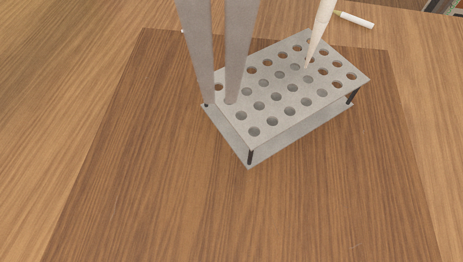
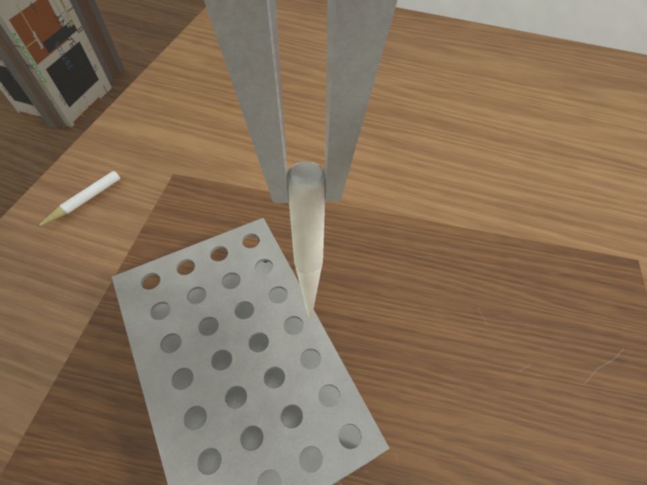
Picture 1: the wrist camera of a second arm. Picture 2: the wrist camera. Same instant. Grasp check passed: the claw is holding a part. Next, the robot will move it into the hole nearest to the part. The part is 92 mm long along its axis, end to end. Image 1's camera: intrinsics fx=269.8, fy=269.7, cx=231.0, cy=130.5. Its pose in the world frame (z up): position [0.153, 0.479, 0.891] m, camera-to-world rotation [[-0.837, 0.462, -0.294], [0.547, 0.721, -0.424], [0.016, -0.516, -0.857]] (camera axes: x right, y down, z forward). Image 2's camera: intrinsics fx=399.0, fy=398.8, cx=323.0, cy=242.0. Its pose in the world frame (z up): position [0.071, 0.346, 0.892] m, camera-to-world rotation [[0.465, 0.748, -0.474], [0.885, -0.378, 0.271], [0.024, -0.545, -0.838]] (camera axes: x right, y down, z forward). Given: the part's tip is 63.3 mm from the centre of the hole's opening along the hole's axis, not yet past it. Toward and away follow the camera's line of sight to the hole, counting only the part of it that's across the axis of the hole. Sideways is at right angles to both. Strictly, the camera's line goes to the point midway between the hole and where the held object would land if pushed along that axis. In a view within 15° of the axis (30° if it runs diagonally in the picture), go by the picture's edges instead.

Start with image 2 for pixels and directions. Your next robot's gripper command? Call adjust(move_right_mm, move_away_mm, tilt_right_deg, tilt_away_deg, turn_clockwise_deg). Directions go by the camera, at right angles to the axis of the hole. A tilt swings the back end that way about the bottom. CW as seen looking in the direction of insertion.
adjust(0.2, -0.4, 0, 0, 0)
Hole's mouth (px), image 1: (289, 111)
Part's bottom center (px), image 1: (305, 67)
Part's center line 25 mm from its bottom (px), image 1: (313, 44)
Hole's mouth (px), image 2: (310, 358)
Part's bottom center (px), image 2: (309, 315)
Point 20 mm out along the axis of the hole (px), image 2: (310, 347)
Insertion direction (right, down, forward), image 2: [-0.02, 0.55, 0.84]
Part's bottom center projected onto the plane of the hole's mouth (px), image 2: (310, 358)
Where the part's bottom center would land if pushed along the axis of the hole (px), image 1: (290, 111)

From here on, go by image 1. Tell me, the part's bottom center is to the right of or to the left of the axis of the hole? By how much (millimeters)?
0.3 mm right

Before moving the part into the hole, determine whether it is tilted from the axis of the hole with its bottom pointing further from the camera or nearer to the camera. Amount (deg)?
0°
